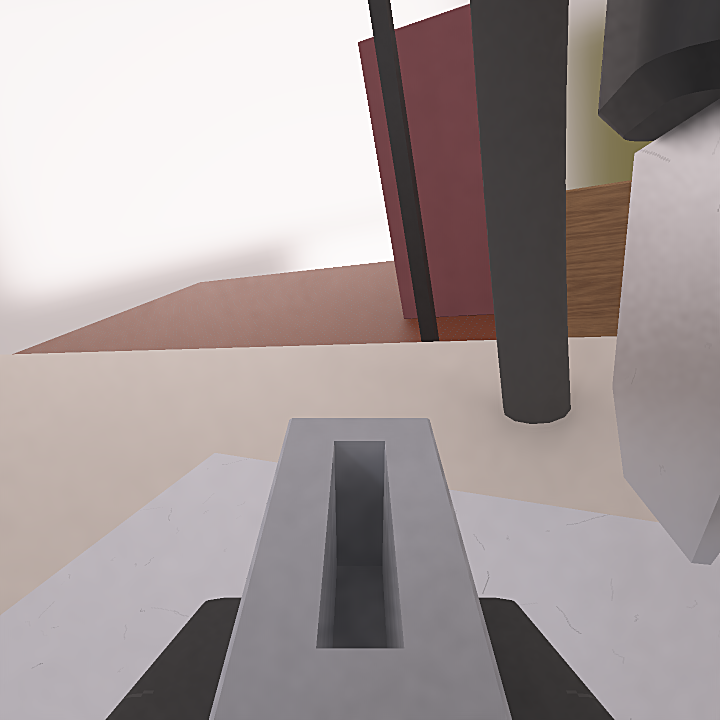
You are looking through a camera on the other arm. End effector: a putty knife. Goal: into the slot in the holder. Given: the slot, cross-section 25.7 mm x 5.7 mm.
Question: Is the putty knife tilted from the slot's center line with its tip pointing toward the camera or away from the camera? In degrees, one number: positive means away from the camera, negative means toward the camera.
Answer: -11

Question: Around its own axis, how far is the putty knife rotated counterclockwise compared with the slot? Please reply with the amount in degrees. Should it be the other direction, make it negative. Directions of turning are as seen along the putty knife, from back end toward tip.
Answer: -11

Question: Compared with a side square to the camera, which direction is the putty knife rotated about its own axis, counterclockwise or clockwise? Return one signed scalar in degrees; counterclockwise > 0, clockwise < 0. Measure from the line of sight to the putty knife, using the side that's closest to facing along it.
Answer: 22

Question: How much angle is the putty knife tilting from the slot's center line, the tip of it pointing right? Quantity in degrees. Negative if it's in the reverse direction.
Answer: 4

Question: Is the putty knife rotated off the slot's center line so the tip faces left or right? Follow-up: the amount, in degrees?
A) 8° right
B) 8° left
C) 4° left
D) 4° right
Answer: D

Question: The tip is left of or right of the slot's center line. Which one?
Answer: right

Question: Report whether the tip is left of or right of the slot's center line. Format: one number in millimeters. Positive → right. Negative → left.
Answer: 24.1
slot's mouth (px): (359, 516)
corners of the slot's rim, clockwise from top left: (334, 441), (384, 441), (404, 648), (316, 648)
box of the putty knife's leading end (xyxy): [623, 477, 710, 564]
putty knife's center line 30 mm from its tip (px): (706, 121)
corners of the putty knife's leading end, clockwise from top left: (623, 477), (637, 478), (710, 564), (691, 563)
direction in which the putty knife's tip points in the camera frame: [0.00, 0.98, 0.18]
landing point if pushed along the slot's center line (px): (653, 537)
